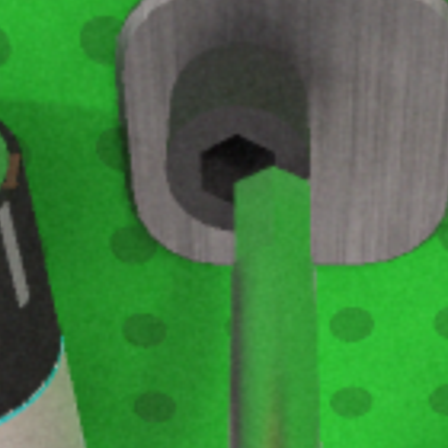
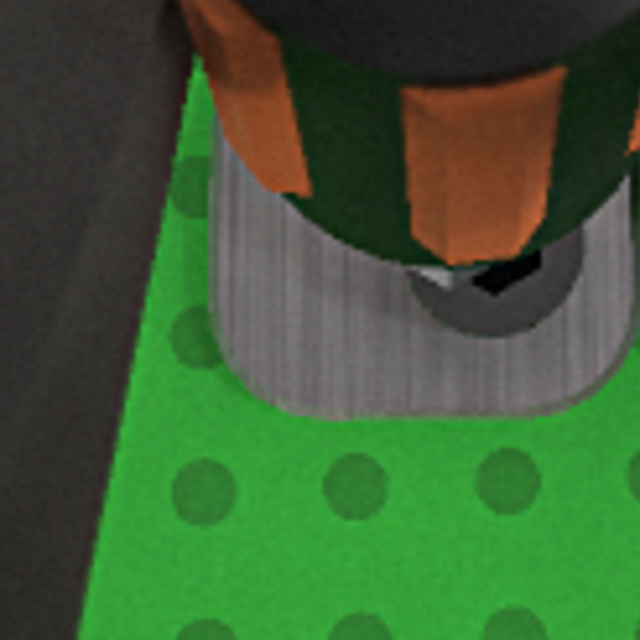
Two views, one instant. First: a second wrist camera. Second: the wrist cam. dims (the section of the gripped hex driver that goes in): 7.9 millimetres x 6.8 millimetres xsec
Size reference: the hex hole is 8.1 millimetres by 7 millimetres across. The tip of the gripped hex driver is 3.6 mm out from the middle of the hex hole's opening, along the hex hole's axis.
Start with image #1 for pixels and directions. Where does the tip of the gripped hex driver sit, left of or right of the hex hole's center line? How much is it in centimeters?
Right, 0.33 cm

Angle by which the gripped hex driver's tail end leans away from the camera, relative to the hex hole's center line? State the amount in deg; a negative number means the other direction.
+9.6

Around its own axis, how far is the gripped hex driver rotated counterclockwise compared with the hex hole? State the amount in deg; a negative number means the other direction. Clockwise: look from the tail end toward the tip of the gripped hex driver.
0.0
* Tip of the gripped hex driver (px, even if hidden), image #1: (272, 194)
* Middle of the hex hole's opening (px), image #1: (237, 171)
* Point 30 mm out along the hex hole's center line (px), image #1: (231, 387)
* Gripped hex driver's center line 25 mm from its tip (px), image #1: (274, 410)
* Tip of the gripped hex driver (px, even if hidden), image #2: (449, 238)
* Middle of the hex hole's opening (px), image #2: (493, 241)
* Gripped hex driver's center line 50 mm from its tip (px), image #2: (446, 17)
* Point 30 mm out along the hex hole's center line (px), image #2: (505, 207)
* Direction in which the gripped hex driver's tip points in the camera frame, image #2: [0.01, 0.39, 0.92]
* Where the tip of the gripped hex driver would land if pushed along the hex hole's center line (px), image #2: (449, 242)
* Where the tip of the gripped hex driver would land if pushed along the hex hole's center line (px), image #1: (272, 170)
